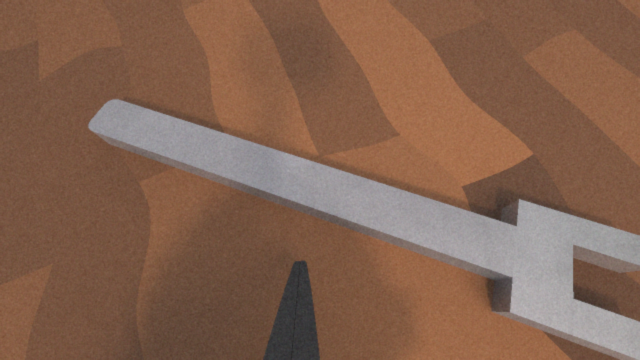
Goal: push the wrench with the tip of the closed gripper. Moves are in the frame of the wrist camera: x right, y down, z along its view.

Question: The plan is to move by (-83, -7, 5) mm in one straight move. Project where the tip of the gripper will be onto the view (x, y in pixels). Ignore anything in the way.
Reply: (110, 243)

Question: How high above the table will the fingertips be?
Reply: 9 mm

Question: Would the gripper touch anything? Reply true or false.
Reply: false
